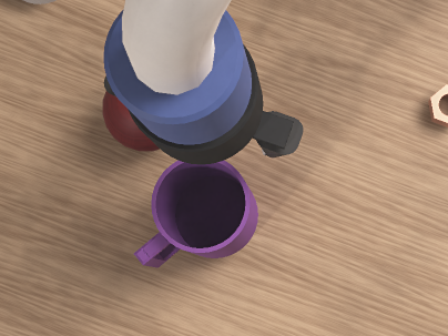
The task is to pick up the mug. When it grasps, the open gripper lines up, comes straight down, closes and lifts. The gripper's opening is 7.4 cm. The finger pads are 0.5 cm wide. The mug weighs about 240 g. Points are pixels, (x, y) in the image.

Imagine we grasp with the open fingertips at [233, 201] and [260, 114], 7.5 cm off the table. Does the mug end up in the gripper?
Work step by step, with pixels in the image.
Way in: clear.
The fingers overlap it by 2.8 cm from their tips.
Width at the pads: 0.4 cm
Once gripped, the pads press on it head-on.
Weight: about 240 g
Center of mass: [203, 215], 4.2 cm horizontally from the middle of where it's gripped
The pads can hold that.
Answer: Yes.
